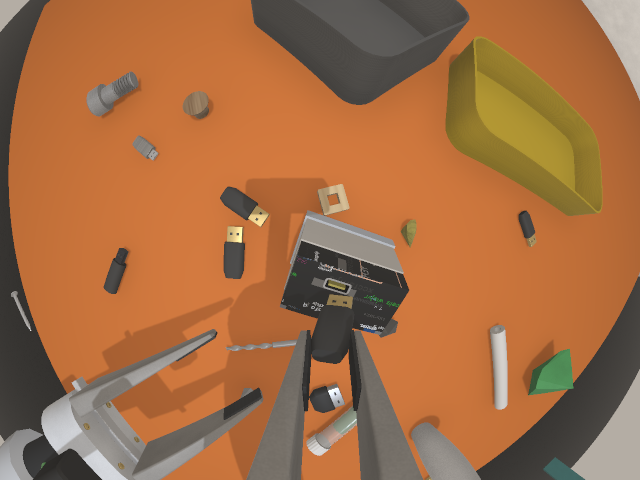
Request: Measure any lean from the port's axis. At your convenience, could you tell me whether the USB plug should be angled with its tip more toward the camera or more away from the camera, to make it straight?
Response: Toward
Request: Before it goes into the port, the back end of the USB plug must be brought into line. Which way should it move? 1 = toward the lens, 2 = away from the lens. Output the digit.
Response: 2
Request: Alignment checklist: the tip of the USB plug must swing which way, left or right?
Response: left
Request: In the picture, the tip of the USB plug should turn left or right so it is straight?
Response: left
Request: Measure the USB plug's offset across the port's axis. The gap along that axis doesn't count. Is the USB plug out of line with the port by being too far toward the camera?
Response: No
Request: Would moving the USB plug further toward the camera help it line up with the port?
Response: Yes
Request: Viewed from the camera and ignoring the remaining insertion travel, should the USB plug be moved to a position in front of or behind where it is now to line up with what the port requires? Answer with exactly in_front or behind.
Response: in_front
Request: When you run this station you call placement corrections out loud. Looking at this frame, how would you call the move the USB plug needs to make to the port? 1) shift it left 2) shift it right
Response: 1
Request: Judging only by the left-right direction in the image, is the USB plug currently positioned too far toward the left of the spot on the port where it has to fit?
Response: No
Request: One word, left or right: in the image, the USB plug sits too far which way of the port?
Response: right
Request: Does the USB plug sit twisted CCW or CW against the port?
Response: It sits twisted 19.2° CCW.
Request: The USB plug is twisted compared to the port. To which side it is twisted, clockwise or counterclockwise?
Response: Counterclockwise
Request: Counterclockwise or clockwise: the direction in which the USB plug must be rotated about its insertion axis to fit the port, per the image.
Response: clockwise
